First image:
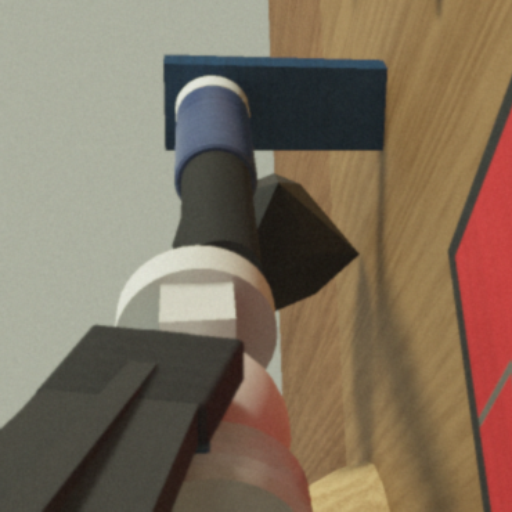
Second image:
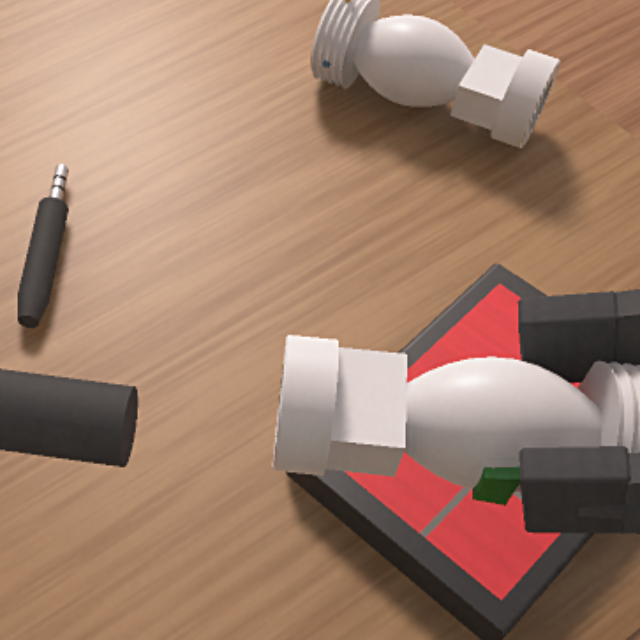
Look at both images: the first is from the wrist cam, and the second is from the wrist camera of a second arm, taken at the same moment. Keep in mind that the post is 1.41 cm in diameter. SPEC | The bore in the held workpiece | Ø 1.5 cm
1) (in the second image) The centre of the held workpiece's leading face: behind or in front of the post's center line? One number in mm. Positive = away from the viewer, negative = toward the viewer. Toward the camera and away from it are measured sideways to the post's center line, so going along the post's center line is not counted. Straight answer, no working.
-0.4
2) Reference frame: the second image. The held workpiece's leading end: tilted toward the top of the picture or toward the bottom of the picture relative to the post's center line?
down
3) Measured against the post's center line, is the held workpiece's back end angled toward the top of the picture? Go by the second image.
yes
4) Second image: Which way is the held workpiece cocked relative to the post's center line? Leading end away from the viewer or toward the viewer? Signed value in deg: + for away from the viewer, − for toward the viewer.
-1
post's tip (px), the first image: [221, 276]
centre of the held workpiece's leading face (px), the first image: [197, 313]
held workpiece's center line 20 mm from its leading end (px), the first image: [198, 377]
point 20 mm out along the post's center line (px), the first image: [224, 331]
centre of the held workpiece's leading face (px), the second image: [279, 402]
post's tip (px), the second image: [129, 427]
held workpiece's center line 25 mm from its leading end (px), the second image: [428, 418]
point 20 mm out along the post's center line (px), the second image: [244, 442]
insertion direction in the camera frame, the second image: [-0.99, -0.13, 0.10]
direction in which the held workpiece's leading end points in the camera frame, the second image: [-0.99, -0.11, 0.08]
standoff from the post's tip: 24.9 mm
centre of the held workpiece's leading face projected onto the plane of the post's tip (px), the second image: [135, 383]
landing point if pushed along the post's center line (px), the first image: [196, 244]
